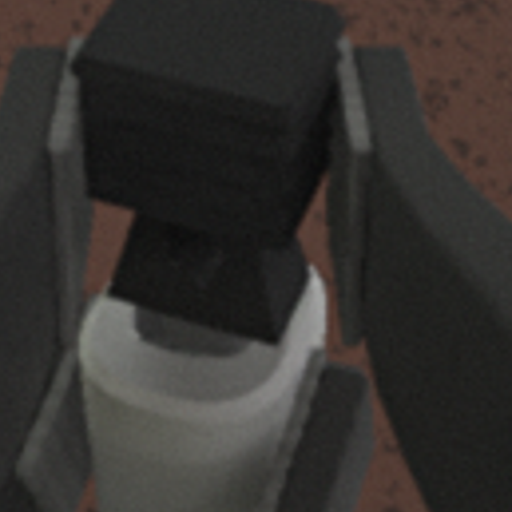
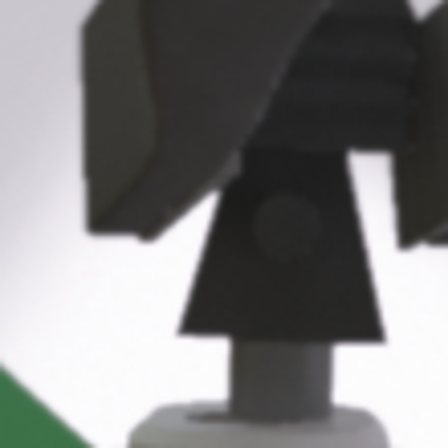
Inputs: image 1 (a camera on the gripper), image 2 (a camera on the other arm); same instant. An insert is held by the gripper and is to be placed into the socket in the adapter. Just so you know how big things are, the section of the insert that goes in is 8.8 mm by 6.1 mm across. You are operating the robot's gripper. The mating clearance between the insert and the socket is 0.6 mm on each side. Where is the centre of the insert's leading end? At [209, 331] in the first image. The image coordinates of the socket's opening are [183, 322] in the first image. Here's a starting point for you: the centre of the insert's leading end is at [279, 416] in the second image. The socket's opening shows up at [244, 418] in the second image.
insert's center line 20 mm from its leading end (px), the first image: [209, 181]
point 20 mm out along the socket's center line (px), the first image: [176, 171]
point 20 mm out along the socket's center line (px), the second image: [248, 170]
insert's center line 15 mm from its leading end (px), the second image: [286, 230]
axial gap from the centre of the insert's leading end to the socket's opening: 0 mm
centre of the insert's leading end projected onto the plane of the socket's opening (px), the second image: [279, 419]
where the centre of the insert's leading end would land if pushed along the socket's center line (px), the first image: [209, 333]

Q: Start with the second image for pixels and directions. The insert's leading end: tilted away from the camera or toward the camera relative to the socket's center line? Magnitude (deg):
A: 0°

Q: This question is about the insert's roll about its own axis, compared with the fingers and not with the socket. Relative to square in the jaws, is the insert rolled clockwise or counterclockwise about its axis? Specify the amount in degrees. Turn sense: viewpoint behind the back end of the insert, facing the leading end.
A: 21° clockwise

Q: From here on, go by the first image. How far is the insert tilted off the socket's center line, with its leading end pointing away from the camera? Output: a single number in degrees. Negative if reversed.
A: 1

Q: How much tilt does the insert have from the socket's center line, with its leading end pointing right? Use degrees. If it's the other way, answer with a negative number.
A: -1
